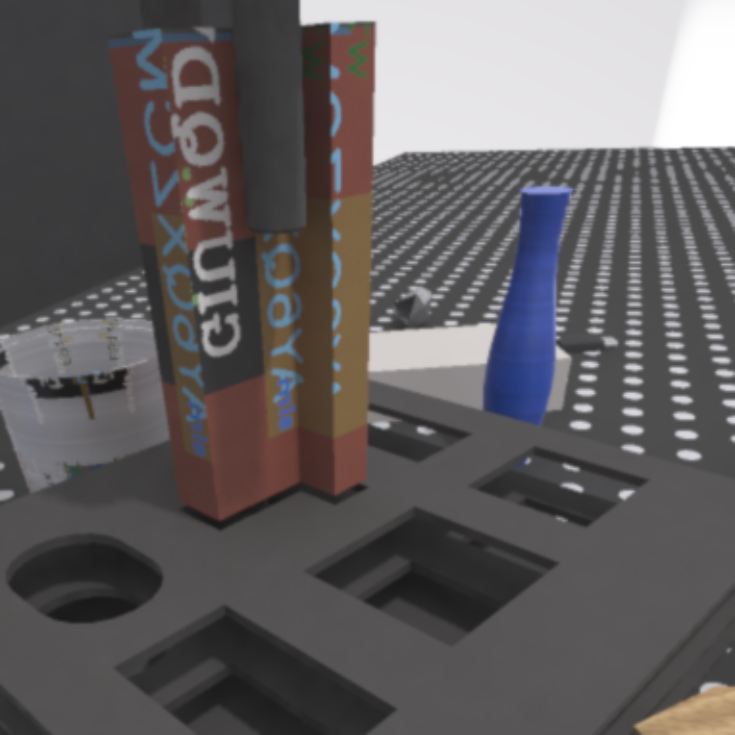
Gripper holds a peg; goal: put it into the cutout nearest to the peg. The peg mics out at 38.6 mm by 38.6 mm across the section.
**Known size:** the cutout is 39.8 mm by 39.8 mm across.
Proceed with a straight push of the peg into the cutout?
Yes. It's lined up and straight, so slide it straight in.
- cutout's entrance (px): (259, 491)
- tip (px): (258, 482)
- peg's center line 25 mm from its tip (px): (250, 383)
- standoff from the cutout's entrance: 2.3 mm
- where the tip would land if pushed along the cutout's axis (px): (259, 491)
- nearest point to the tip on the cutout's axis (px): (258, 482)
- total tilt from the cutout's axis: 0°
